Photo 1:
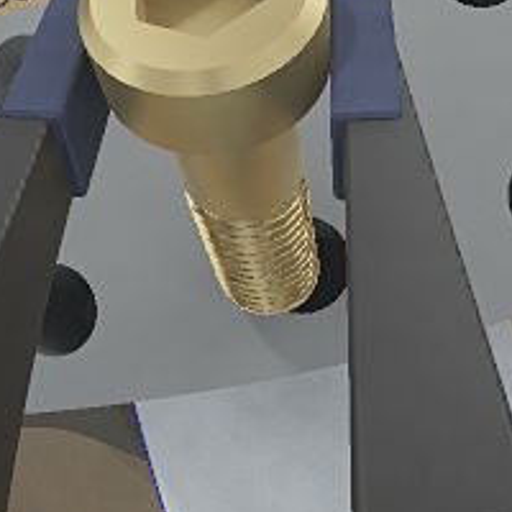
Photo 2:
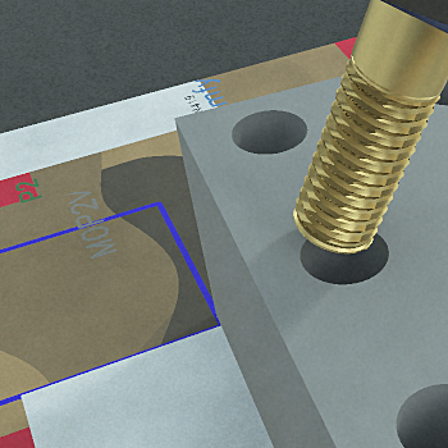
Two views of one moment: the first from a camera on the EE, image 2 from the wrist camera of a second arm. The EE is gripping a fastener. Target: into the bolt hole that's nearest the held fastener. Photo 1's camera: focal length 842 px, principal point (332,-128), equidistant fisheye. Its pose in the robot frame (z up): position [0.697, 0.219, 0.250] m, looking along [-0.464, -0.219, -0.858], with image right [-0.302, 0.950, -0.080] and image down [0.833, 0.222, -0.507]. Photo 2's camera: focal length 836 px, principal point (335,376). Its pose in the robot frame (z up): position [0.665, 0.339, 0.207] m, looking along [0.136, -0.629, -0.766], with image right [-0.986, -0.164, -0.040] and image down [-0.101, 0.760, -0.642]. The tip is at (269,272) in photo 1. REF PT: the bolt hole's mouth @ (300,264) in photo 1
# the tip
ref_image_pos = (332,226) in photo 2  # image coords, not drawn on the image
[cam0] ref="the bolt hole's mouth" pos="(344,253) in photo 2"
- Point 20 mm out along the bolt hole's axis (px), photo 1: (286,256)
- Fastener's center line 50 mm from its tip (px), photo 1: (234,135)
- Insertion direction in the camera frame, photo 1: [0.08, 0.51, 0.86]
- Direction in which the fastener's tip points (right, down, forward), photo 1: [0.05, 0.78, 0.62]
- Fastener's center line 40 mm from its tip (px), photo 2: (396,73)
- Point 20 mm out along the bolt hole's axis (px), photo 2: (341,182)
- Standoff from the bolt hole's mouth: 3.8 mm
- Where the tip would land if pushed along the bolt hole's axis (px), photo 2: (332,239)
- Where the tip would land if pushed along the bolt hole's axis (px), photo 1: (272,273)
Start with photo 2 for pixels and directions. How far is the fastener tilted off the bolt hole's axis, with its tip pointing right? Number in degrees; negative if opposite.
-21
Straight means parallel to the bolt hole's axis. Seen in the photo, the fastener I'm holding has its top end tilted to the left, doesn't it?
No
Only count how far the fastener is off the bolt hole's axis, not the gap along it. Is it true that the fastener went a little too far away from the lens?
Yes
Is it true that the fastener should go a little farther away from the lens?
No
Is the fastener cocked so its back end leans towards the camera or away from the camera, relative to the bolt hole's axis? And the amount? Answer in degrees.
Away, 1°
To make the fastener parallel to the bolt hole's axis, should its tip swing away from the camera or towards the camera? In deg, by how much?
Away, 1°
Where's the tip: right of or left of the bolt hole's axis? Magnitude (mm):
Left, 2.5 mm
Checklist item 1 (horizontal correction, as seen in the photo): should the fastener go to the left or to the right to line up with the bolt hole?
Right
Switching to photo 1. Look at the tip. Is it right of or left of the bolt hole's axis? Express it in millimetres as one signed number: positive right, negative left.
-5.5
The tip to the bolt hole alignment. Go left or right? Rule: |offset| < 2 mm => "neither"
Right
